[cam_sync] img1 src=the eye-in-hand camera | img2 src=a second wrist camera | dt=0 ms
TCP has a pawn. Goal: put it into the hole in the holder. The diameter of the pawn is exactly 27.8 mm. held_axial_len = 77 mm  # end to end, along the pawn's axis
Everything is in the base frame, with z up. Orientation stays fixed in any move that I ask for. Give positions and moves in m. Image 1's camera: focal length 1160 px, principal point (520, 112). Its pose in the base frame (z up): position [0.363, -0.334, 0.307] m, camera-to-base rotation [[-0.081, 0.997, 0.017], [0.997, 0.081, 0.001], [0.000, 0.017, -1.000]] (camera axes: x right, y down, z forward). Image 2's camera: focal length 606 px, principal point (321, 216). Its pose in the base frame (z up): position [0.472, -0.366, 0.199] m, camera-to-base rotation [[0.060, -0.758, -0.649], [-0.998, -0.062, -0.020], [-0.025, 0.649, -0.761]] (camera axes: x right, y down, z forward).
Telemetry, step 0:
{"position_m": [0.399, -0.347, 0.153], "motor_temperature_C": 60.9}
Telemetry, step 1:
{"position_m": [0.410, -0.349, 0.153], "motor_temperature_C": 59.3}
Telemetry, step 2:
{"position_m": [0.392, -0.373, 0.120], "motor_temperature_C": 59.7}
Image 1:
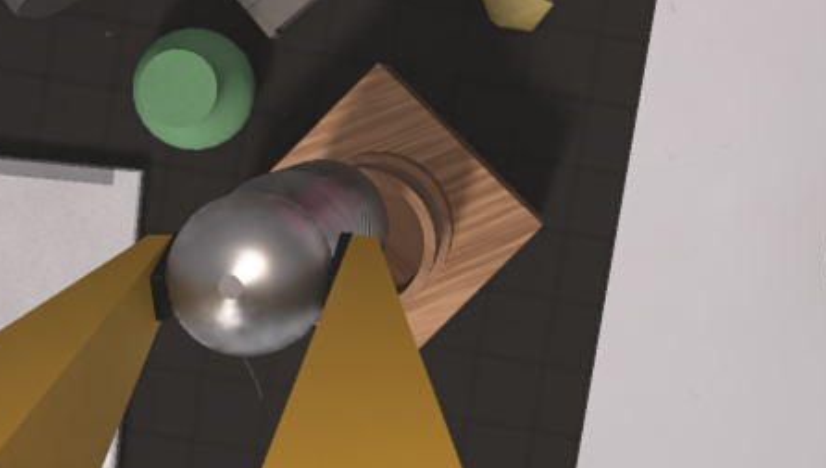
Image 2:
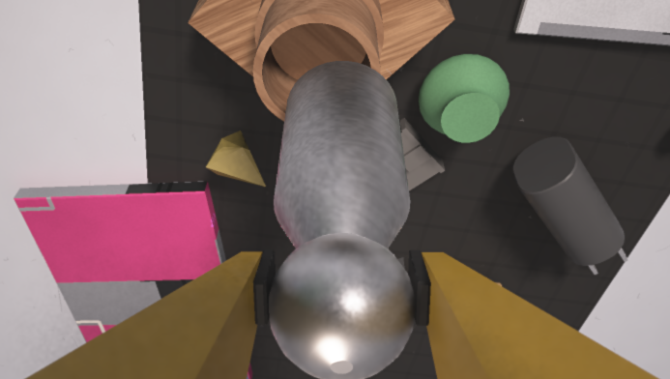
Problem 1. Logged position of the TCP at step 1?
[0.410, -0.349, 0.153]

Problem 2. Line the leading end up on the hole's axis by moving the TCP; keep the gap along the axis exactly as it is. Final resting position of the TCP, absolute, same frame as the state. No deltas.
[0.397, -0.366, 0.120]

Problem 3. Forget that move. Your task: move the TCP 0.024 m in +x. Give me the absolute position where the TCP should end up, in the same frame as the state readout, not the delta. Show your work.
Now at [0.392, -0.373, 0.120]
Move by [0.024, 0.000, 0.000]
x: 0.392 + 0.024 = 0.416
y: -0.373 + 0.000 = -0.373
z: 0.120 + 0.000 = 0.120
So: [0.416, -0.373, 0.120]
